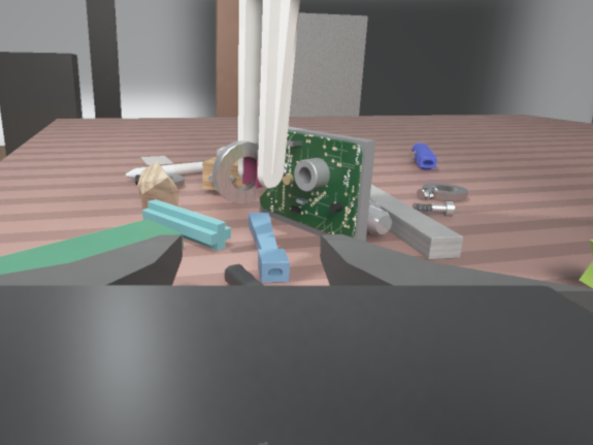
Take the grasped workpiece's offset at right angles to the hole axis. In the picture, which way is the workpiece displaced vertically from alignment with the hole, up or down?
Up
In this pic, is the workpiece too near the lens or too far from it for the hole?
Too far
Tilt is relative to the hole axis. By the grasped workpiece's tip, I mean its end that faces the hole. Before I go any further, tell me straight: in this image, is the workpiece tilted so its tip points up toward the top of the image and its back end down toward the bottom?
No
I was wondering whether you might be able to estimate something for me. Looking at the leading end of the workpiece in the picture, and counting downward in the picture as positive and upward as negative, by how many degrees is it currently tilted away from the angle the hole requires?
+4°
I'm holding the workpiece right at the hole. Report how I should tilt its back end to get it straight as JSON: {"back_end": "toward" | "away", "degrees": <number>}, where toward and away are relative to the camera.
{"back_end": "toward", "degrees": 9}
